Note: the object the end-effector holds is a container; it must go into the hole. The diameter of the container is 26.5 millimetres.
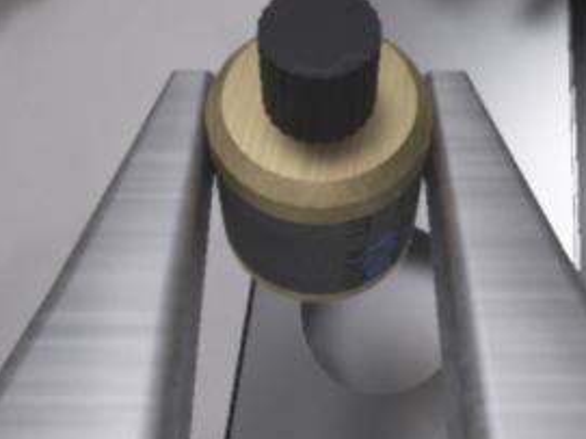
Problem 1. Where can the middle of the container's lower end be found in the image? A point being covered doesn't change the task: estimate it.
(319, 216)

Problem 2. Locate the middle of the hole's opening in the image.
(379, 302)

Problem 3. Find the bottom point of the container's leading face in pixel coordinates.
(319, 293)

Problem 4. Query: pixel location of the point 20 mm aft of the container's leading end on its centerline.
(319, 136)

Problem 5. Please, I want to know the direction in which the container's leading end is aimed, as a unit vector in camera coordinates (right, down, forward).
[0.00, 0.66, 0.75]

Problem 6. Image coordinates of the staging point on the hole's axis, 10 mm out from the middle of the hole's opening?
(366, 284)

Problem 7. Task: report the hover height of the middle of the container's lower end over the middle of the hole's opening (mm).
35.7

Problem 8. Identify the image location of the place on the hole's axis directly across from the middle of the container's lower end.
(322, 229)

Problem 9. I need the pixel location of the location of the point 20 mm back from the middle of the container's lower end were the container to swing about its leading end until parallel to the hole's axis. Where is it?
(273, 156)

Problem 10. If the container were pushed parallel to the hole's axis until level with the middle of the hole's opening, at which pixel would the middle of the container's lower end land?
(376, 291)

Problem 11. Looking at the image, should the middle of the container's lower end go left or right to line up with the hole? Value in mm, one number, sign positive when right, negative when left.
0.5

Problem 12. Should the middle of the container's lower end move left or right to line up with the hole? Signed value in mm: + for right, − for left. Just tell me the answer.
0.5

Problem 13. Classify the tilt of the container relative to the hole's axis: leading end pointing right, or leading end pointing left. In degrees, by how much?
16 deg left

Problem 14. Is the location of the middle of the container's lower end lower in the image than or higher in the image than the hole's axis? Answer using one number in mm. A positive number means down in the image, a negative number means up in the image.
-2.0

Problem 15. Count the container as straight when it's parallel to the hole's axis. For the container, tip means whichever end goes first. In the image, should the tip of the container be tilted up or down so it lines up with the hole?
up

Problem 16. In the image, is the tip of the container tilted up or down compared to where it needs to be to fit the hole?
down

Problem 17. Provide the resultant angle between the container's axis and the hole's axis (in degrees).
17

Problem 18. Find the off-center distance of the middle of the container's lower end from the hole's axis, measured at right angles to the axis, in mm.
2.0
